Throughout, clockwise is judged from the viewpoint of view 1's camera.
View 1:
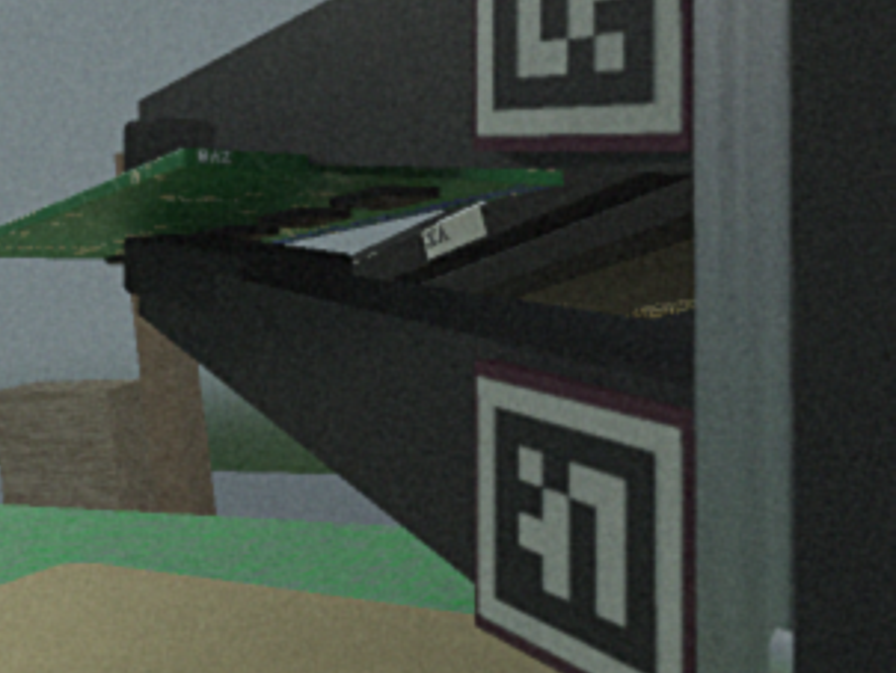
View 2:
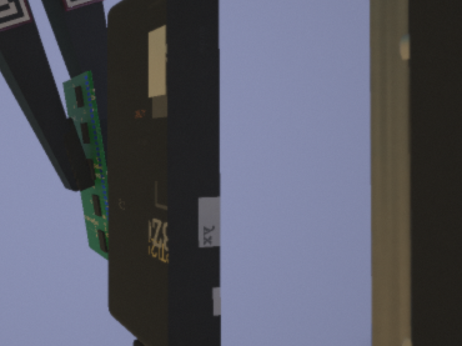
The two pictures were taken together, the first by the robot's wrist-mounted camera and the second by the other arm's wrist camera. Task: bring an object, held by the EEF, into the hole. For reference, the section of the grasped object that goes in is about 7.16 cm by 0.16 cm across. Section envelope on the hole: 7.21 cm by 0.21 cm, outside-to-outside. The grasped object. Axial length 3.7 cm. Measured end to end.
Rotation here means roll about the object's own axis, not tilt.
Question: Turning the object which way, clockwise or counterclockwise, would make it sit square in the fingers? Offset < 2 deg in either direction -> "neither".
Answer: Clockwise
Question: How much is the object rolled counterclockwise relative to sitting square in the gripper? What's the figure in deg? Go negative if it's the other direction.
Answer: 11
